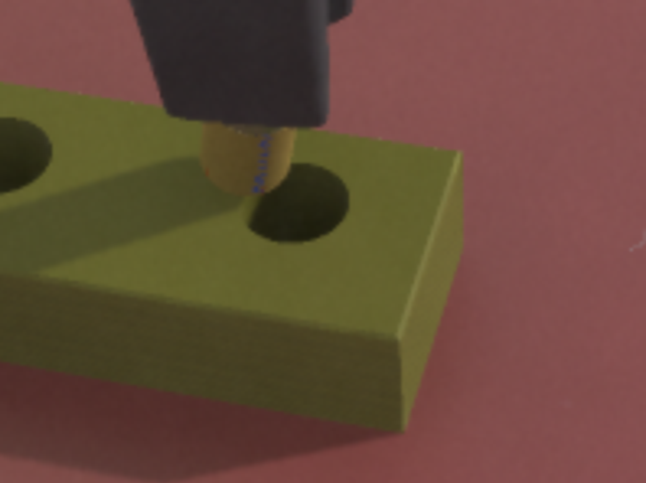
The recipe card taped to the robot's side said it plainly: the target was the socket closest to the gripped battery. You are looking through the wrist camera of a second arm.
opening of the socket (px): [294, 202]
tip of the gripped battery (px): [244, 158]
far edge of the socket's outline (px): [289, 163]
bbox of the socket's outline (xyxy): [239, 162, 349, 243]
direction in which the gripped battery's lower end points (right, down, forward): [-0.10, 0.37, 0.92]
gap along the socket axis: 2.8 mm
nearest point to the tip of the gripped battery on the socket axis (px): [292, 185]
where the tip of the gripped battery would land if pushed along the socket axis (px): [246, 175]
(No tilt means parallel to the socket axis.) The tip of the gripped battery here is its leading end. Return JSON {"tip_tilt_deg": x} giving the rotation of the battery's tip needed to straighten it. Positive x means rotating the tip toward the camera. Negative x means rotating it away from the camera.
{"tip_tilt_deg": 14}
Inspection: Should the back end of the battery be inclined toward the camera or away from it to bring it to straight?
The back end should be inclined 14° away from the camera.
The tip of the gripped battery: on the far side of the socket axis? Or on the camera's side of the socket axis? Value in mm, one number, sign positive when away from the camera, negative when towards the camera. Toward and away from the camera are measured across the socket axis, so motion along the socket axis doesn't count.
5.1
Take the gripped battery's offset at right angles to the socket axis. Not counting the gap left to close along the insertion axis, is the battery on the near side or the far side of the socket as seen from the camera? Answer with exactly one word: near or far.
far
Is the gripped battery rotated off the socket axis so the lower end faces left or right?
left
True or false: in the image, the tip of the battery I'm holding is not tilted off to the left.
False
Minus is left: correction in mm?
5.2 mm
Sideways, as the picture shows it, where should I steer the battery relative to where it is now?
Further right
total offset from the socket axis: 7.3 mm
